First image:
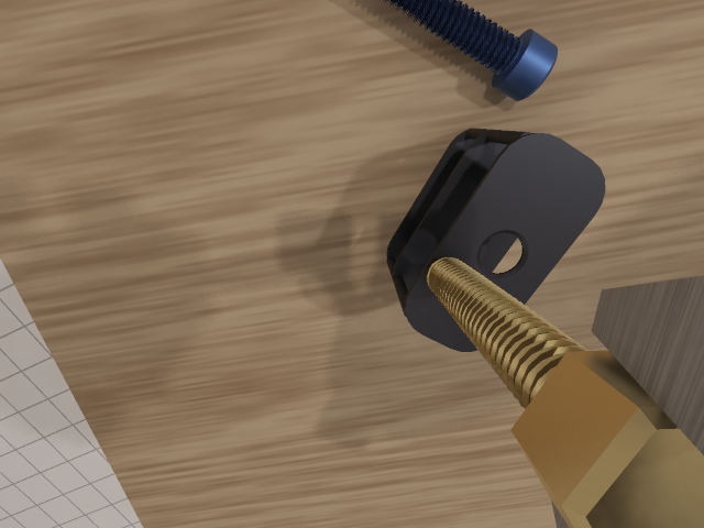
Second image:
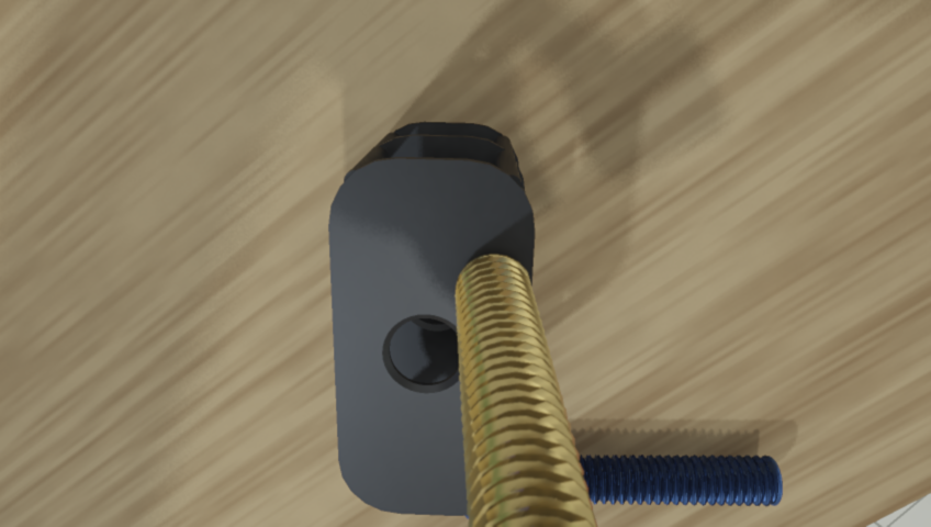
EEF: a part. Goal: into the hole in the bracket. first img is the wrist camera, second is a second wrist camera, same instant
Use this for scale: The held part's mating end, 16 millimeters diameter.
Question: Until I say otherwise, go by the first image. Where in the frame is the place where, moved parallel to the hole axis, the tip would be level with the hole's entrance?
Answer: (446, 275)
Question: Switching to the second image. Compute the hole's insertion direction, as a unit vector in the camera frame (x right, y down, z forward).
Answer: [0.03, -0.32, 0.95]
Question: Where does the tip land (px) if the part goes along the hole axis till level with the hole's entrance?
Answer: (492, 284)
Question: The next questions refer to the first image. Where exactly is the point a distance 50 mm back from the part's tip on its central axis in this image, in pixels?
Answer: (501, 328)
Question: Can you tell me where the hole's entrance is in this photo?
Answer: (502, 255)
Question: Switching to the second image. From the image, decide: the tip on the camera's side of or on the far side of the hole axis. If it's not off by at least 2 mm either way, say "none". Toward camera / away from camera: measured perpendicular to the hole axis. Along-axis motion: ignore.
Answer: Camera's side
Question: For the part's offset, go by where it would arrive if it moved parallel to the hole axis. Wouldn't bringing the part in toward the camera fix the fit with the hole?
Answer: No
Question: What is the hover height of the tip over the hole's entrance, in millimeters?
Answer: 1.1 mm
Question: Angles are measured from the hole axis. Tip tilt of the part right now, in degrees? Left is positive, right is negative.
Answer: +4°
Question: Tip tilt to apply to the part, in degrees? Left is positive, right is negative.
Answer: -4°
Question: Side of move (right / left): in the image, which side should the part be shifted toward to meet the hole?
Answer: Left
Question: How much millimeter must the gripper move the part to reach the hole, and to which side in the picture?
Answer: 12.9 mm to the left
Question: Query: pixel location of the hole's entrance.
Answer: (425, 354)
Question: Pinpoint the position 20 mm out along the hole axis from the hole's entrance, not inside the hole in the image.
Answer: (417, 401)
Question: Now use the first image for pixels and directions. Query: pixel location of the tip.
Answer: (446, 276)
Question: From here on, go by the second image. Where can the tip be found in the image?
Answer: (492, 286)
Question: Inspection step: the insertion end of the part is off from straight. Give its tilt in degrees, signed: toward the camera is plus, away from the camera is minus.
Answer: 7°
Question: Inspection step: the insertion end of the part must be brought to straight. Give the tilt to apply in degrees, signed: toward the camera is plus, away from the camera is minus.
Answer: -7°
